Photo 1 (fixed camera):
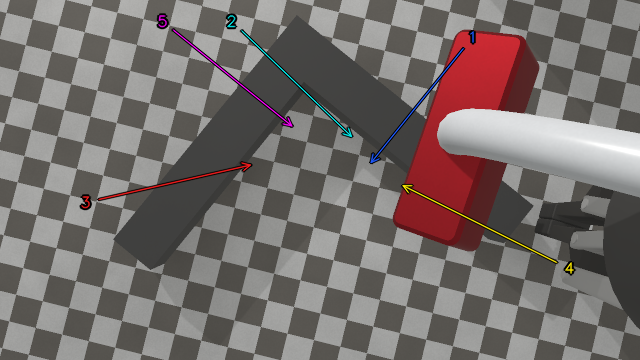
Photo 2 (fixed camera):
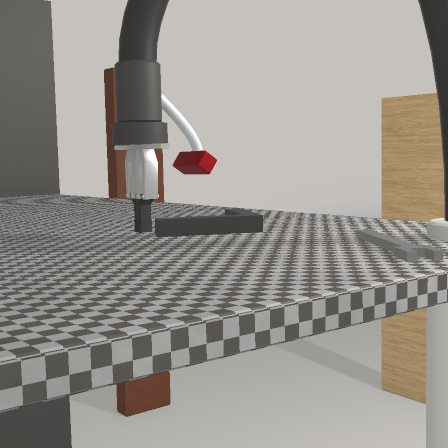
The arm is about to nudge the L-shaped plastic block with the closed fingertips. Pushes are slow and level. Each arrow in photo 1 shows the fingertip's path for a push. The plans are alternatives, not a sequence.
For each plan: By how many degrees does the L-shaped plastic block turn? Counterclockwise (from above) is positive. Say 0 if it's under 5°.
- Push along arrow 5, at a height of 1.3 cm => 0
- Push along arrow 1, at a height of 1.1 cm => -14
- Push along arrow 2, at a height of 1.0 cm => -25
